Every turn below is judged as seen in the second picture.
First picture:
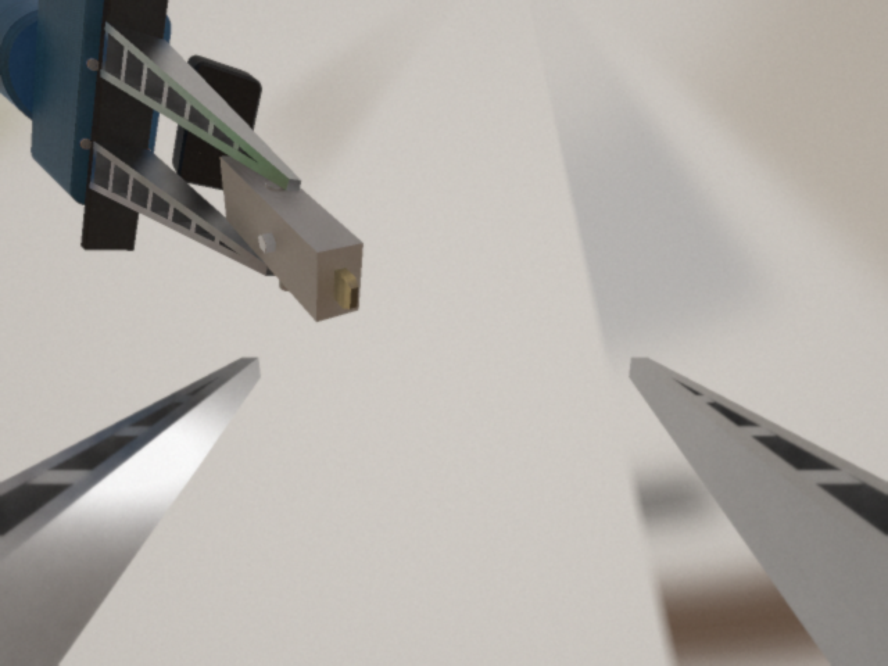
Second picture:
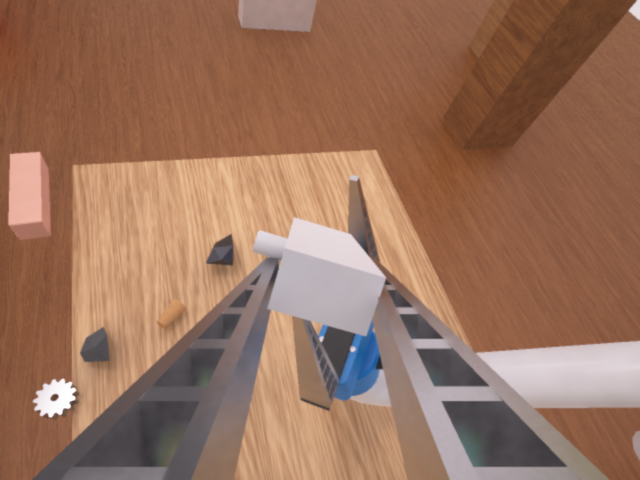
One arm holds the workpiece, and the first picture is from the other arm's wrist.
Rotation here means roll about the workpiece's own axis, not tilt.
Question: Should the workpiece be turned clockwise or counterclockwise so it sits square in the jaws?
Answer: counterclockwise
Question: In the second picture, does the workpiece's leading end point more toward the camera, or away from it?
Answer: away
